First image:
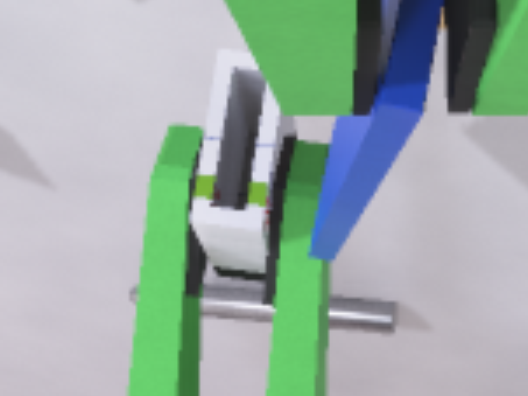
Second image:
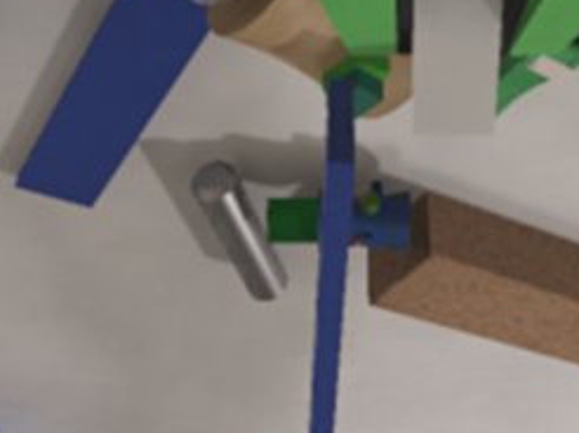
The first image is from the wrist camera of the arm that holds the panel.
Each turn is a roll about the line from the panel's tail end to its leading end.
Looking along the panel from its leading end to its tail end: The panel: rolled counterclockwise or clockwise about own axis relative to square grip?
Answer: Counterclockwise
